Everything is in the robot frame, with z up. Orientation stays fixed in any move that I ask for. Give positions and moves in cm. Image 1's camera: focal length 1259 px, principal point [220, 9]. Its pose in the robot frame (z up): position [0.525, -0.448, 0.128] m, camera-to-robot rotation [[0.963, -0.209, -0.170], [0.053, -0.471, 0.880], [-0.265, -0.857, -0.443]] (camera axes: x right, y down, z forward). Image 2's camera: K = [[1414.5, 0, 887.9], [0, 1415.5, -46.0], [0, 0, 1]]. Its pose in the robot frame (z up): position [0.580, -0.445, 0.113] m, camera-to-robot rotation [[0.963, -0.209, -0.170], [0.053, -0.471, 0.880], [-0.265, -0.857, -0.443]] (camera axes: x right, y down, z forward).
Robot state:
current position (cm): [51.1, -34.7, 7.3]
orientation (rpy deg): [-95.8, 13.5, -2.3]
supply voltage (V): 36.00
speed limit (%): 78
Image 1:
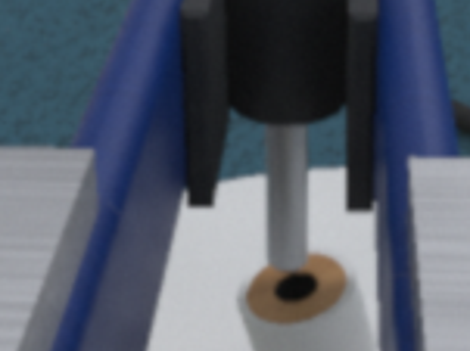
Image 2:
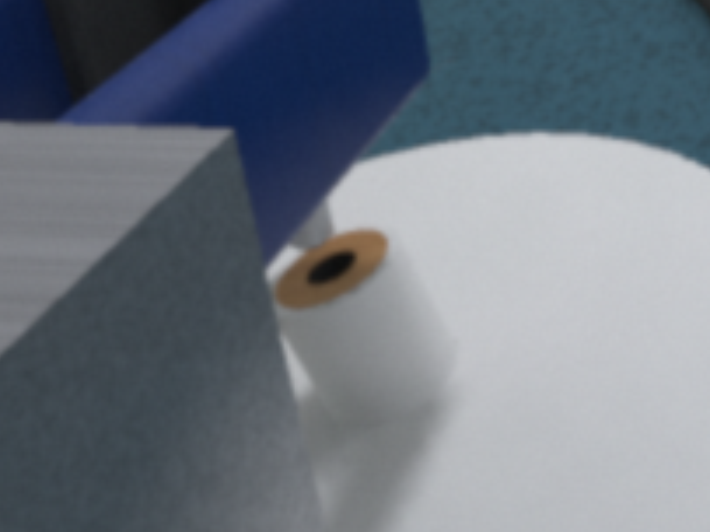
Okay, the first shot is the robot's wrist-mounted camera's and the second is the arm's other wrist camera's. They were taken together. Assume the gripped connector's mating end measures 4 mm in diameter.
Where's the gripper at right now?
[51.1, -34.7, 7.3]
